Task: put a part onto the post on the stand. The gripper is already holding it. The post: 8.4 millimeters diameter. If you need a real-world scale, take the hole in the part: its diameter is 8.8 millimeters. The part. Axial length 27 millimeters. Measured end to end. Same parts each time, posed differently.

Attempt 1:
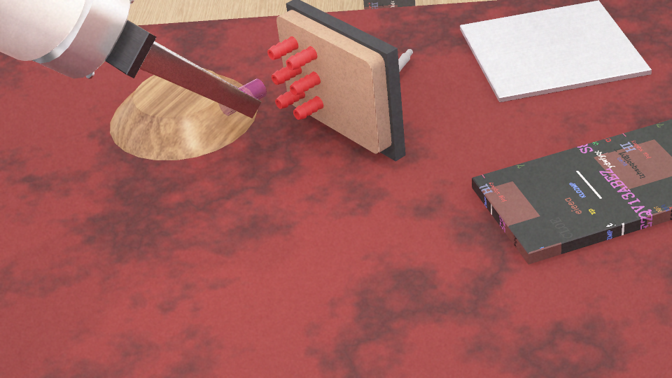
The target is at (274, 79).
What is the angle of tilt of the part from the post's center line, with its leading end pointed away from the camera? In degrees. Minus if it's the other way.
-0.3

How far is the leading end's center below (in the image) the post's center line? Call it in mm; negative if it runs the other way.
0.0

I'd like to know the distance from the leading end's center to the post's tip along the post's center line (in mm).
10.6

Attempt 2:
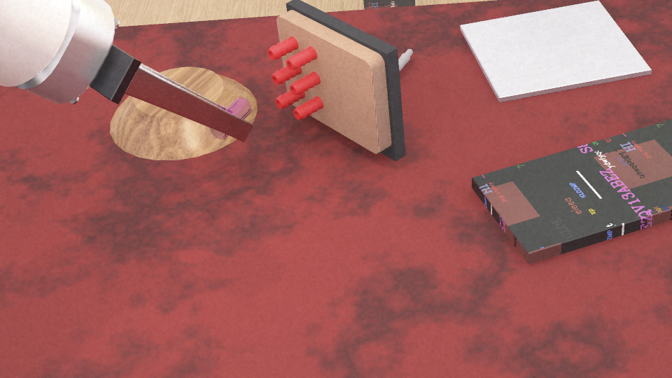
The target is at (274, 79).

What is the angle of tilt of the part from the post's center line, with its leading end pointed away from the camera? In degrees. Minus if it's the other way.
14.9

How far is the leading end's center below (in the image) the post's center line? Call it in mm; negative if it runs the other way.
4.5

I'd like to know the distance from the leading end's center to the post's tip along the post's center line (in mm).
26.1

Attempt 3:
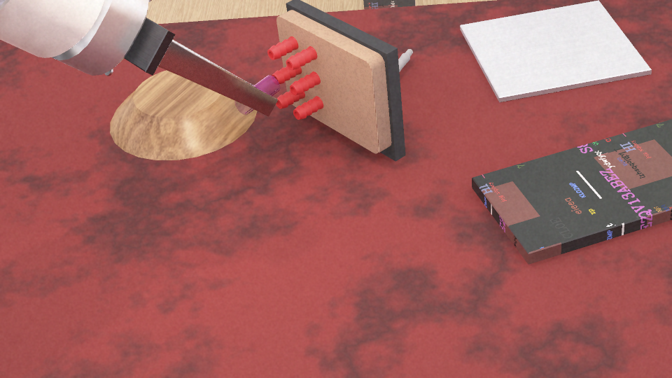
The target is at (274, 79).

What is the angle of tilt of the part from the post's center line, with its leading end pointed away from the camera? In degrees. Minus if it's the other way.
3.8

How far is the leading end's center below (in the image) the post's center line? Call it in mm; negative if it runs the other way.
1.4

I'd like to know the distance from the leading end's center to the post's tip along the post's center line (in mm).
1.9

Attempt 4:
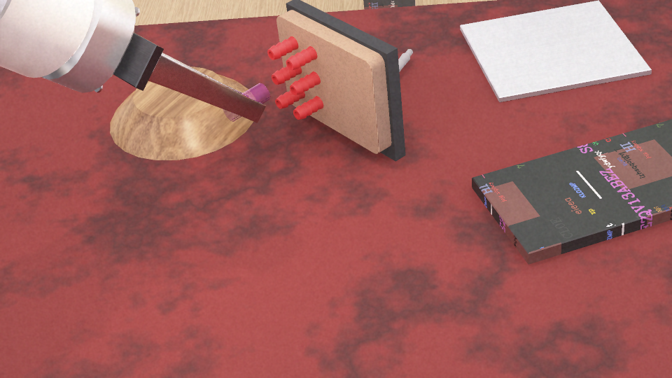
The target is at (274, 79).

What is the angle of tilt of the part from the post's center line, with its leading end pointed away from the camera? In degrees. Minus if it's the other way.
-2.0

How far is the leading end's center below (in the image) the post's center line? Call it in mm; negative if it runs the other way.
3.1

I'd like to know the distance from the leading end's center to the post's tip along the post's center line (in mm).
8.5

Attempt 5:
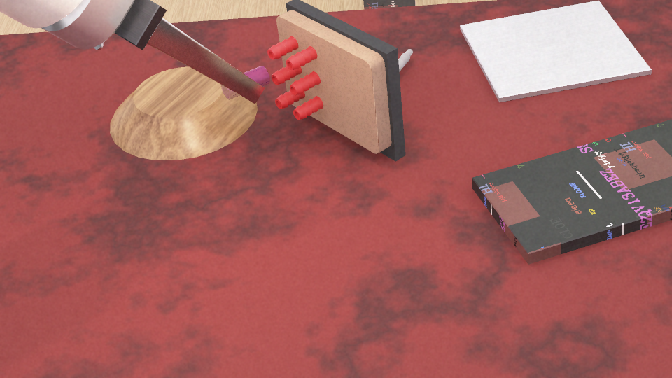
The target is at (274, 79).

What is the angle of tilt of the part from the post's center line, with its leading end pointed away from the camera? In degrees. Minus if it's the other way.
-6.7

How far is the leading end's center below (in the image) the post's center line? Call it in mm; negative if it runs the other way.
-5.3

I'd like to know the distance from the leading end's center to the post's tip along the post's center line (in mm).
2.1

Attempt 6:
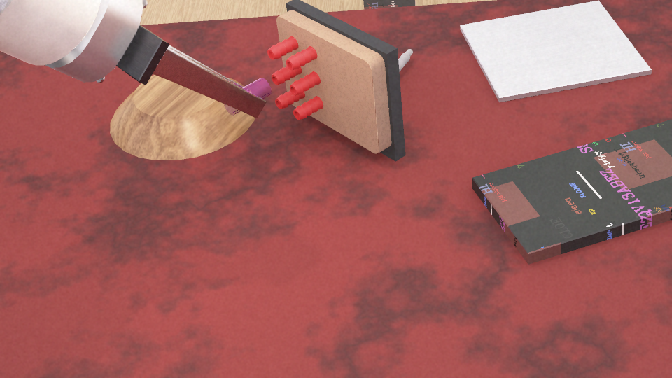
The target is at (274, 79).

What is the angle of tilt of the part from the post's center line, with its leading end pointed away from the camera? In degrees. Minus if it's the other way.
0.4

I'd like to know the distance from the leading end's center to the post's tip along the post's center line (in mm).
9.7
